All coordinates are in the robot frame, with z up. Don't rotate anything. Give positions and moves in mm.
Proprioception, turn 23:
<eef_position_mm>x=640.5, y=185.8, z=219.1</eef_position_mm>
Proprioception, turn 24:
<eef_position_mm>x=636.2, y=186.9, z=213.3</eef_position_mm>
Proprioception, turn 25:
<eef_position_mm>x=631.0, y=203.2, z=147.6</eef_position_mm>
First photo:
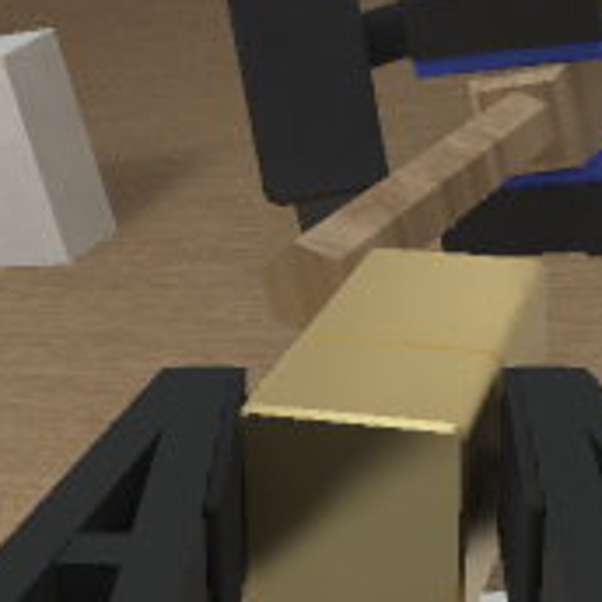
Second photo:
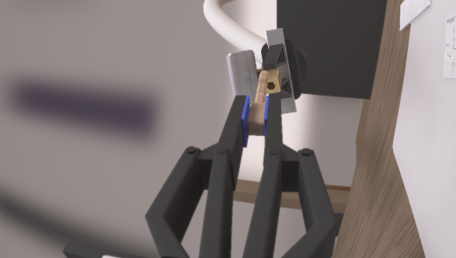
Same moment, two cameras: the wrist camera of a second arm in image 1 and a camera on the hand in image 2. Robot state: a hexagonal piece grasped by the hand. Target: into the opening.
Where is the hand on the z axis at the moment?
147.6 mm
